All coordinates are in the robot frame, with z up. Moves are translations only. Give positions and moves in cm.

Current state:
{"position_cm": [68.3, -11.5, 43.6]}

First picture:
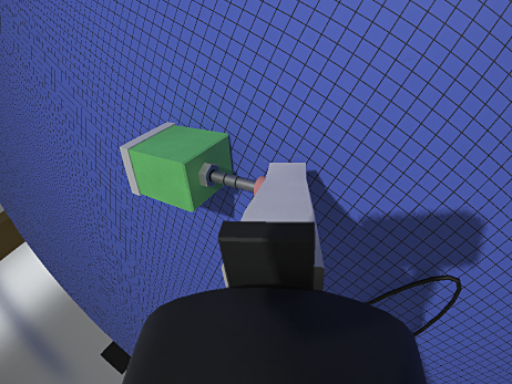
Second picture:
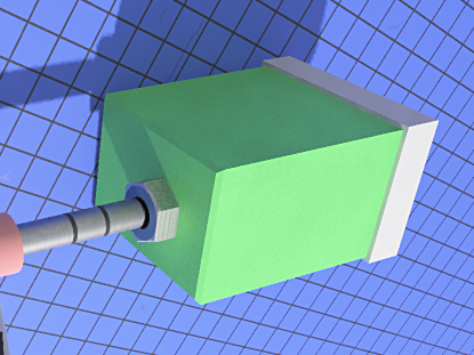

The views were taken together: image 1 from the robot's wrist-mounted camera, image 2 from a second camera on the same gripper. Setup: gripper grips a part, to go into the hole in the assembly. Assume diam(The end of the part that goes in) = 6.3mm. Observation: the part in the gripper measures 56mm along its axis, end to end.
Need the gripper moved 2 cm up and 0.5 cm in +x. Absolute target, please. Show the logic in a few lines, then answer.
Now at [68.3, -11.5, 43.6]
Move by [0.5, 0.0, 2.0]
x: 68.3 + 0.5 = 68.8
y: -11.5 + 0.0 = -11.5
z: 43.6 + 2.0 = 45.6
So: [68.8, -11.5, 45.6]
